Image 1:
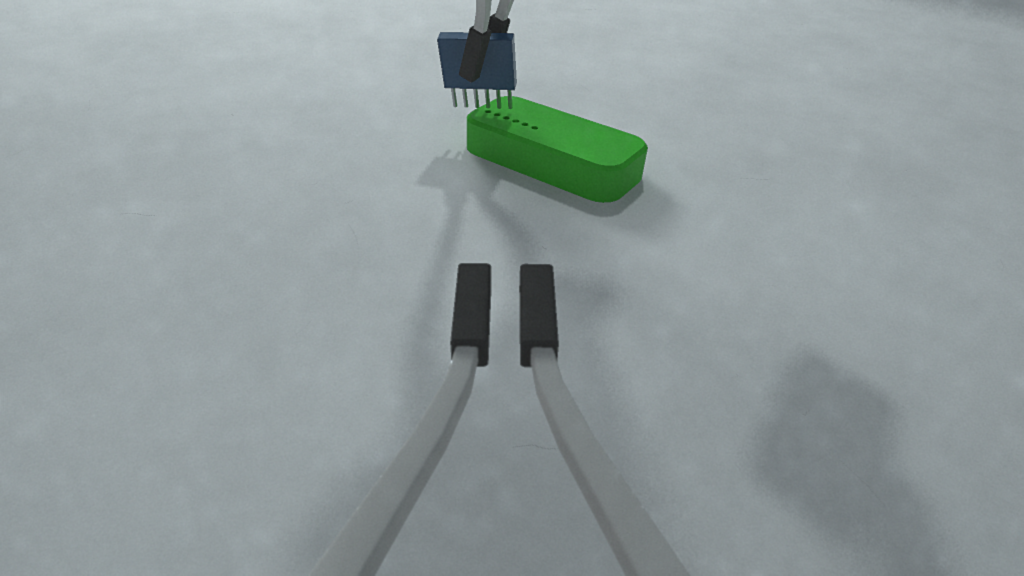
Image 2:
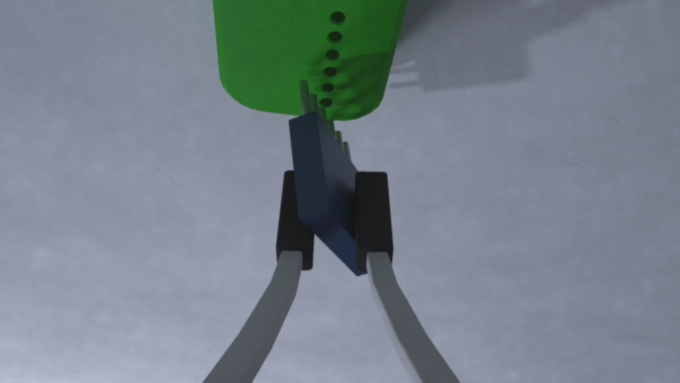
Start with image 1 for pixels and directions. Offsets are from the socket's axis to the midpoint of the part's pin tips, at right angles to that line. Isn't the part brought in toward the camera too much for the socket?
No

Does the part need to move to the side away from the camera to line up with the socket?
No

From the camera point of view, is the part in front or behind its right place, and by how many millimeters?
Behind, 9.1 mm

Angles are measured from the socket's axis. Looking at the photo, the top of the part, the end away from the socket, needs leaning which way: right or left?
right

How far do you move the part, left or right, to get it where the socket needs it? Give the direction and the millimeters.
12.8 mm right

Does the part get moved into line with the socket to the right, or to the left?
right

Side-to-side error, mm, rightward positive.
-12.8 mm

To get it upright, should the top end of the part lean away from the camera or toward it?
away

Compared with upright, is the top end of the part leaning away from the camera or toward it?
toward

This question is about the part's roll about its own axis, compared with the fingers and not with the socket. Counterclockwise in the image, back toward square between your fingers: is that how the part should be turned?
No

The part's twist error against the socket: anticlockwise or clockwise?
The twist error is anticlockwise.
